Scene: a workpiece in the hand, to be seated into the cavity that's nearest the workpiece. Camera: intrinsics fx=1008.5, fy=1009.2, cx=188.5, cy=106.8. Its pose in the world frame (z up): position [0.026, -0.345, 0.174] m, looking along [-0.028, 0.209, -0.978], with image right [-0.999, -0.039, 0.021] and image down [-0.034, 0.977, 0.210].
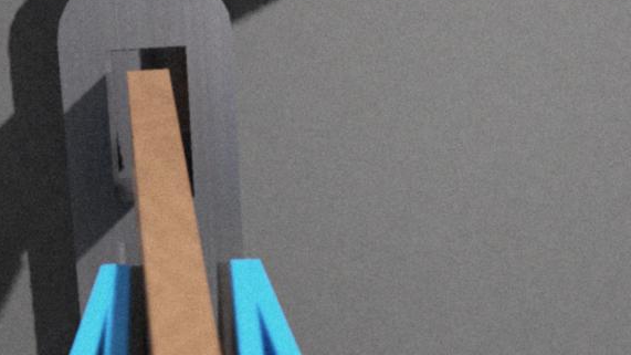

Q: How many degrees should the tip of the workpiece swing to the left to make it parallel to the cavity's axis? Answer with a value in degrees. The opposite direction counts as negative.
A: -4
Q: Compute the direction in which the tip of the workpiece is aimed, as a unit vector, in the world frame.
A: [0.08, -0.25, -0.96]
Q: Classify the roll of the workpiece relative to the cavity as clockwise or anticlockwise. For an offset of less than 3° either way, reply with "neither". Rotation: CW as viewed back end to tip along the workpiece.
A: neither
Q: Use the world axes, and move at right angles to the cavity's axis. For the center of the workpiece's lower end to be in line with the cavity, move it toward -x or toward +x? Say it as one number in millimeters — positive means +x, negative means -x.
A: -0.1
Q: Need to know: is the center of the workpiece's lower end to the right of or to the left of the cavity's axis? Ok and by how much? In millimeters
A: left, 0.1 mm
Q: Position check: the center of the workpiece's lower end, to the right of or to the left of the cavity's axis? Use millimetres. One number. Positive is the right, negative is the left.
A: -0.1
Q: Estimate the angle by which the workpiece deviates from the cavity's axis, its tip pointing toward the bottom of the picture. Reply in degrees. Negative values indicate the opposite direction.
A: -15
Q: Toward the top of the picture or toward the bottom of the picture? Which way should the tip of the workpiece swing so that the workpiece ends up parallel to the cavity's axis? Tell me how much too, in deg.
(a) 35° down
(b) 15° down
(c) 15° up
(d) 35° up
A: b
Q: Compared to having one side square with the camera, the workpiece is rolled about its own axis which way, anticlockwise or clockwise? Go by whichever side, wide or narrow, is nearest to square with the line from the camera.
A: clockwise
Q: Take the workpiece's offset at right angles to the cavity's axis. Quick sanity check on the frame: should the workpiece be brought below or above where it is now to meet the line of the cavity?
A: Below
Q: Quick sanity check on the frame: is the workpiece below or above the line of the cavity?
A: Above
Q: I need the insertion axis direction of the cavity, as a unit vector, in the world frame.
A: [0.00, 0.00, -1.00]
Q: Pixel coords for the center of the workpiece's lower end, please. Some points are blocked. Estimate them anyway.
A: [149, 120]
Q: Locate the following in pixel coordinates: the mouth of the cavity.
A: [150, 125]
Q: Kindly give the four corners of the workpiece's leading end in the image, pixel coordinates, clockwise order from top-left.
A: [132, 73], [162, 72], [165, 165], [136, 167]
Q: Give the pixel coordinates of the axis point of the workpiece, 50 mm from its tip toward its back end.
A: [175, 327]
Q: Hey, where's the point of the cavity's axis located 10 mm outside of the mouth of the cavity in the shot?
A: [149, 140]
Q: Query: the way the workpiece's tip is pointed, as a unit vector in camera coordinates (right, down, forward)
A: [-0.09, -0.45, 0.89]
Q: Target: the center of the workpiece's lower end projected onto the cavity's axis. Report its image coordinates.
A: [149, 128]
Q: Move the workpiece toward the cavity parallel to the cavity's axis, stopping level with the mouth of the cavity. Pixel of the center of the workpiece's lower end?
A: [149, 117]
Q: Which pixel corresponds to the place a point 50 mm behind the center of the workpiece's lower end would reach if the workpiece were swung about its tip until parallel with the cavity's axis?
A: [141, 224]
